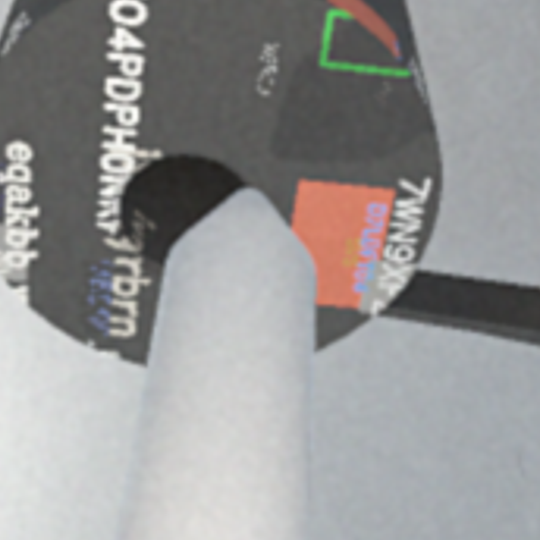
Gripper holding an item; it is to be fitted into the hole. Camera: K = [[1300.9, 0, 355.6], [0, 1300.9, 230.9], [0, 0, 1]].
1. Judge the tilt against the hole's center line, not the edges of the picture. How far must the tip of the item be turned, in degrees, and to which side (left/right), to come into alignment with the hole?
3 degrees, left

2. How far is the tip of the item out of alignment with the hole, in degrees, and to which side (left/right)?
3 degrees, right

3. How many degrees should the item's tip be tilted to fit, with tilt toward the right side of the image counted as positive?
-3°

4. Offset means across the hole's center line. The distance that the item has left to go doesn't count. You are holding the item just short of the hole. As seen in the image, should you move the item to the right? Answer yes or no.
No

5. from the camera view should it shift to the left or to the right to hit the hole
to the left

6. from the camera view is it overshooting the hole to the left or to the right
to the right

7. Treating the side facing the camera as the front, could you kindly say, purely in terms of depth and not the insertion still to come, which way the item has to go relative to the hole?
Toward the back
